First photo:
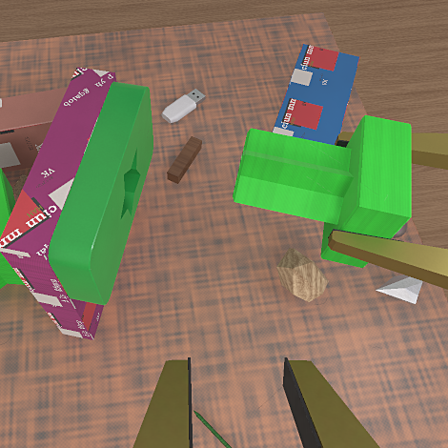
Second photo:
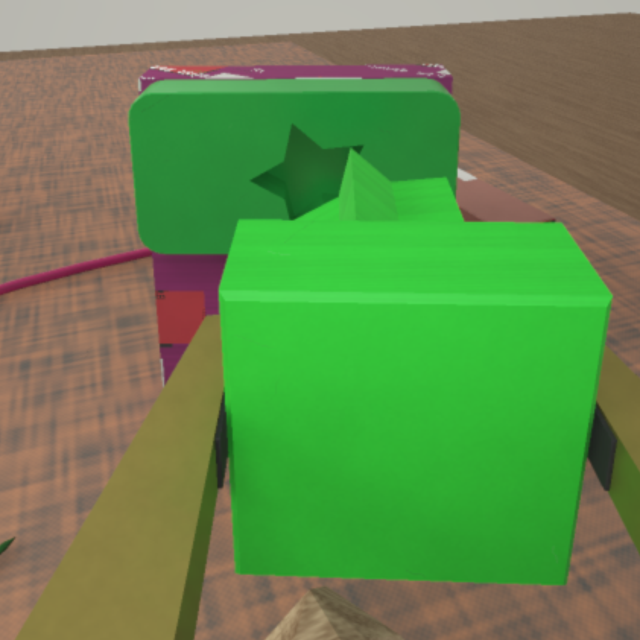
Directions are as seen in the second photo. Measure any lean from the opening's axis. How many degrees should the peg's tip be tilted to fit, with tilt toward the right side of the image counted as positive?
-1.8°

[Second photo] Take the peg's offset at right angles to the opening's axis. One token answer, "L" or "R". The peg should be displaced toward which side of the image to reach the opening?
L

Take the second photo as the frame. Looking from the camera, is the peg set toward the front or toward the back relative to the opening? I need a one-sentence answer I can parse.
It is set toward the front.

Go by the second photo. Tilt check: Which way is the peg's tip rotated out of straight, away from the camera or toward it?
The tip is rotated 2.1° toward the camera.

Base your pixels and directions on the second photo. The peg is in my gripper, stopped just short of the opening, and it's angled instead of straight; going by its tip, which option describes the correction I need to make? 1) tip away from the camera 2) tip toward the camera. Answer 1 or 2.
1
